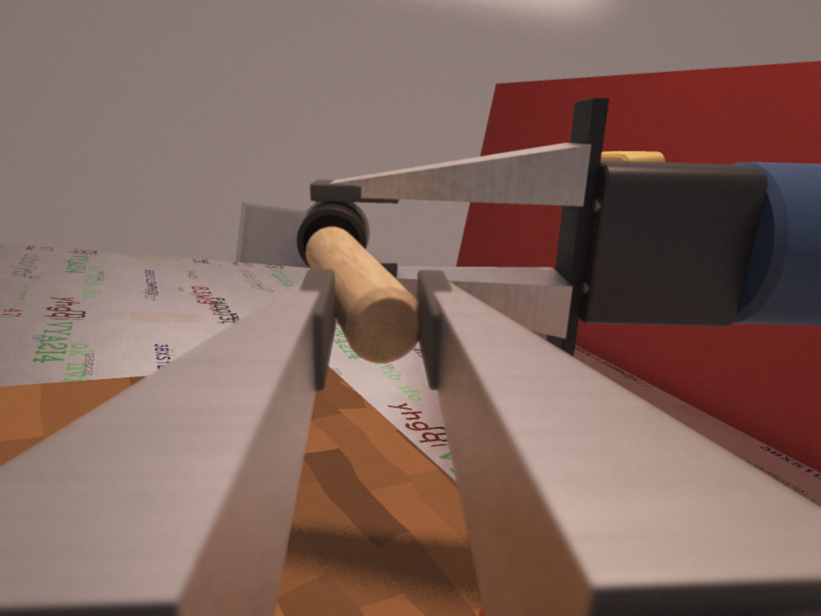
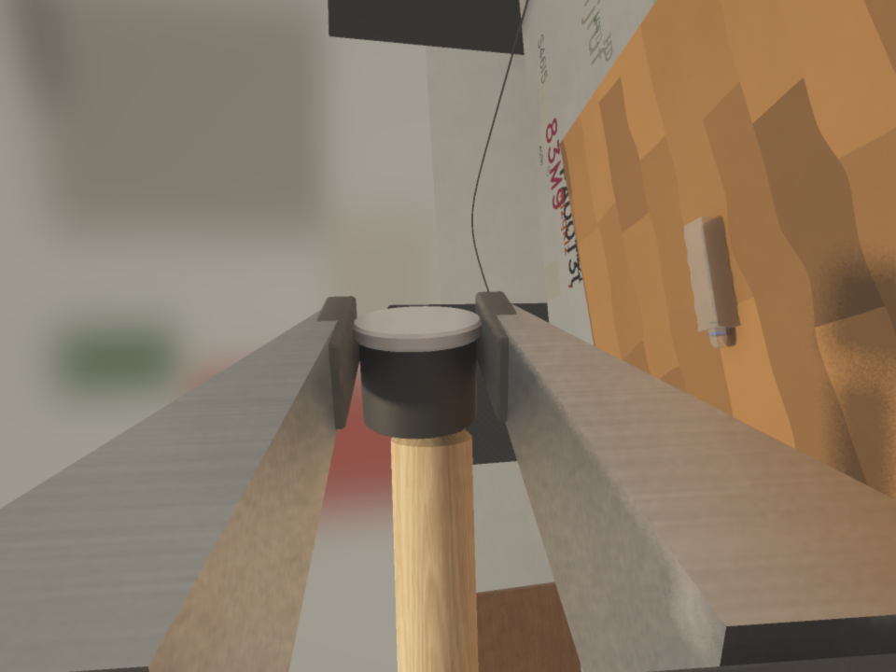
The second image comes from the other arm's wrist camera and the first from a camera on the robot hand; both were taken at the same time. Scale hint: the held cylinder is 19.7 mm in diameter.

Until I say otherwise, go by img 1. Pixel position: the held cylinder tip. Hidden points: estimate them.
(330, 251)
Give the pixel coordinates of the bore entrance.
(331, 242)
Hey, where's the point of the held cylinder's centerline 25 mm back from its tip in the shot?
(342, 266)
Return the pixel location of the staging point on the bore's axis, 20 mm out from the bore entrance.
(327, 254)
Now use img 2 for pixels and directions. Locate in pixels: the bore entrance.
(420, 415)
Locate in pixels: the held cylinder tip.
(431, 429)
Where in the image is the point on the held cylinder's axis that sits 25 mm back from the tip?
(434, 531)
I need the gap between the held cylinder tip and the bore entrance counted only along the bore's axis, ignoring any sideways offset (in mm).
3.8
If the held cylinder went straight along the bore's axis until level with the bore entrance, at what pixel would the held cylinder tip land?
(430, 415)
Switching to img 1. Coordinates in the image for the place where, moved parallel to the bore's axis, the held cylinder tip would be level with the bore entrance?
(331, 249)
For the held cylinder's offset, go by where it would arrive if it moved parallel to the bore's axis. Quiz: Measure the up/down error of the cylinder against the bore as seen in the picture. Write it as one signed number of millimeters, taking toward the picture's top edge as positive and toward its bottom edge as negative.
-2.6 mm
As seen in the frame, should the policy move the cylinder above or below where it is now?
Above
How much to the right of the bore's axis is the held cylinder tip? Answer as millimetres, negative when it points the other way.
-0.1
